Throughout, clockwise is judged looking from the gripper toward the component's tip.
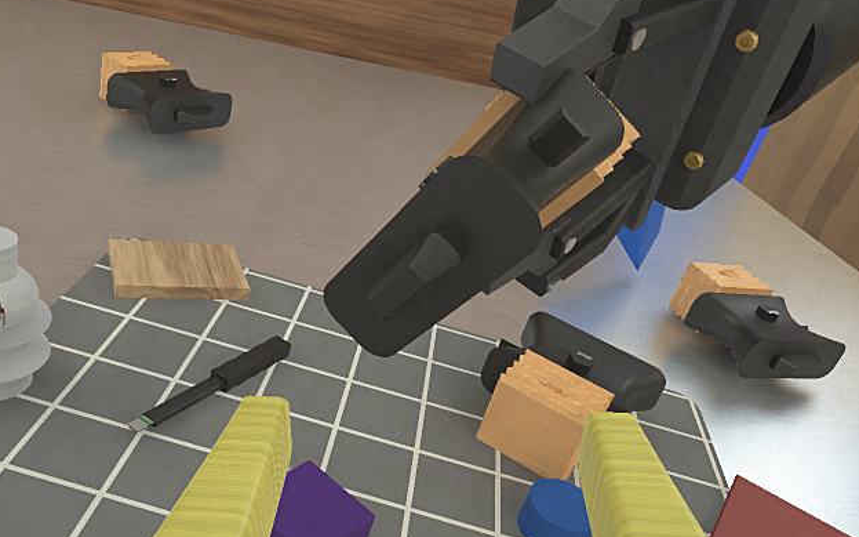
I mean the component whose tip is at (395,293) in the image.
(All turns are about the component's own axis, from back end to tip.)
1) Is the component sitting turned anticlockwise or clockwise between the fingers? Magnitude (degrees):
Anticlockwise, 29 deg
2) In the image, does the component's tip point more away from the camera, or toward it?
Toward
